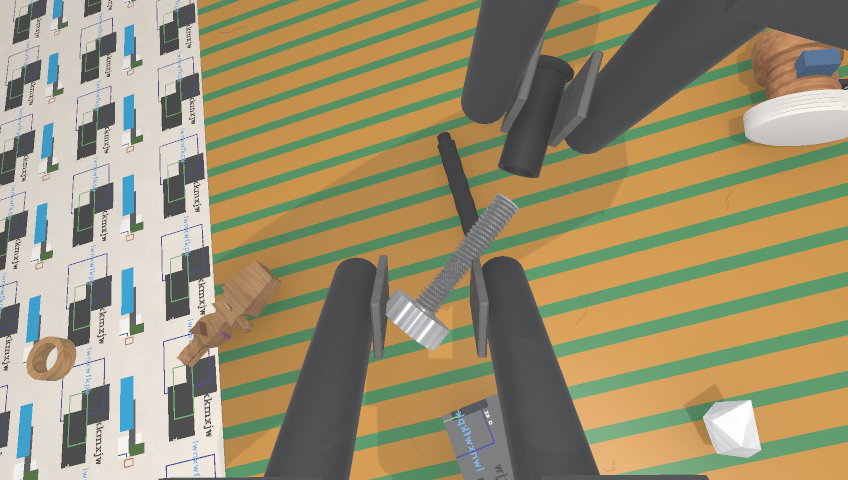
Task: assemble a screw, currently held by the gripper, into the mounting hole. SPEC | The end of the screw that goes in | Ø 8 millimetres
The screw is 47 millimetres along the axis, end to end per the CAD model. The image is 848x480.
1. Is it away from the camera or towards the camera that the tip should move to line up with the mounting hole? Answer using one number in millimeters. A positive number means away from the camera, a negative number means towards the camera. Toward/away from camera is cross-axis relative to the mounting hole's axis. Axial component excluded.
-1.6
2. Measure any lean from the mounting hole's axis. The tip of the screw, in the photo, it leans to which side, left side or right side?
right
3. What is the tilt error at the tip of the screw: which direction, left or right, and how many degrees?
Right, 21°
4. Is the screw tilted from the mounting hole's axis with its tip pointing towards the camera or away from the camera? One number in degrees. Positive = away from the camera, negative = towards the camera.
3
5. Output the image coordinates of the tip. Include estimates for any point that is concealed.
(508, 201)
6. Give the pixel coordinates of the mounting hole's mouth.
(518, 171)
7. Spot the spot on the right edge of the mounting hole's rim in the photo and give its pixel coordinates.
(534, 175)
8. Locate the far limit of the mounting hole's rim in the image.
(517, 174)
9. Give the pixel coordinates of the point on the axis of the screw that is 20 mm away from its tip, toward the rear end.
(465, 256)
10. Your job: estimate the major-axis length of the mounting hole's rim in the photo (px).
32
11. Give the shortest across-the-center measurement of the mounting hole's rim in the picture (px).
7
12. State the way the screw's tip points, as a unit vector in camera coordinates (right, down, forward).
[0.62, -0.79, 0.03]
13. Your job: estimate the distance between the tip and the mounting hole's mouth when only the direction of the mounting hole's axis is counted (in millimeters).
8.8
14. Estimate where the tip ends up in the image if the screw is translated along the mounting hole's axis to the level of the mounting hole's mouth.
(516, 172)
